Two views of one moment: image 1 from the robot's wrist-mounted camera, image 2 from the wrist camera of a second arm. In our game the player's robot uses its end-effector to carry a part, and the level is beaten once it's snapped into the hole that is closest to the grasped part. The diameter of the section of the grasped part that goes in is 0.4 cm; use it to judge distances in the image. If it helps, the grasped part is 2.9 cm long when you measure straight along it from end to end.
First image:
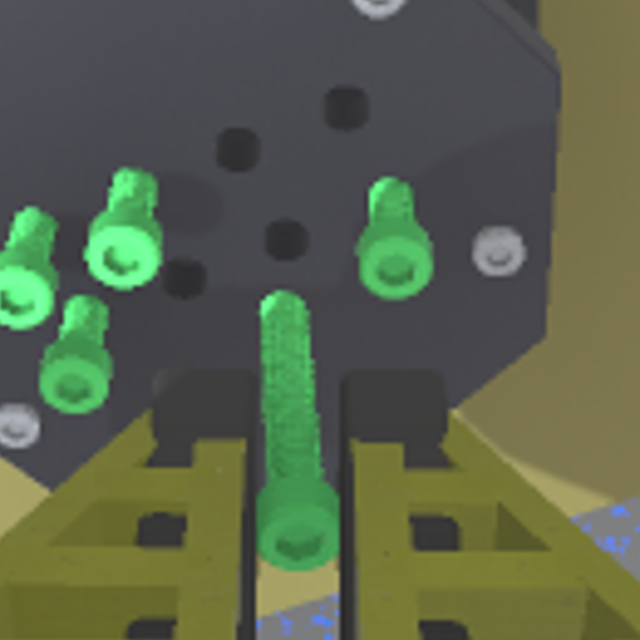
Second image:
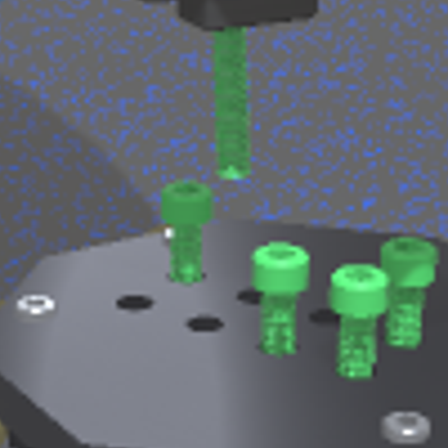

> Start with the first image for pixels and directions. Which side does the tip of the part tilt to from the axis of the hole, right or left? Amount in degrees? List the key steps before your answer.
Tip at (283, 310)
20 mm back along its center line: (293, 461)
If it were straight, that would be at (279, 465)
The difference has a component of 13.9 px right
At about 13.66 px/mm, that's 13.9 / 13.66 = 1.0 mm
Its tail end leans asin(1.0 / 20) = 3° that way, so its tip points left
=> Left, 3 degrees
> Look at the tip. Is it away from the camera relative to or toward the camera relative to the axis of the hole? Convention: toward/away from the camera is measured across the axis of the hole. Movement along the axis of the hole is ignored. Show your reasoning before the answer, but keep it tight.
The first image: tip at (283, 310), hole at (285, 240)
The second image: tip at (233, 173), hole at (255, 296)
Let g be the gap along the axis, d the offset away from the first image's camera, and s the offset to the right in the first image
s ≈ -0.1 mm
In the first image it looks 5.8 mm out along the axis: 0.53 g + 0.85 d = 5.8
In the second image it looks 14.0 mm out along the axis: 0.92 g + 0.2 d + 0.34 s = 14.0
Solving: g = 15.9 mm, d = -3.1 mm
=> Toward
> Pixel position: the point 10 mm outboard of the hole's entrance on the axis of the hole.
(284, 302)
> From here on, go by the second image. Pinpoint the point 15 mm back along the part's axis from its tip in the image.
(229, 43)
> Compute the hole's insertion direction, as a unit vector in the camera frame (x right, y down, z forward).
[-0.01, 0.88, 0.47]
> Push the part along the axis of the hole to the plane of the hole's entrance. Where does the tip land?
(231, 301)
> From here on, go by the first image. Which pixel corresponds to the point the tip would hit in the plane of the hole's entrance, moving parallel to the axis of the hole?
(285, 209)
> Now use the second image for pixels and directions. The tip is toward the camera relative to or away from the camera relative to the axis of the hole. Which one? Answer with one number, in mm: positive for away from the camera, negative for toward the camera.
-1.7
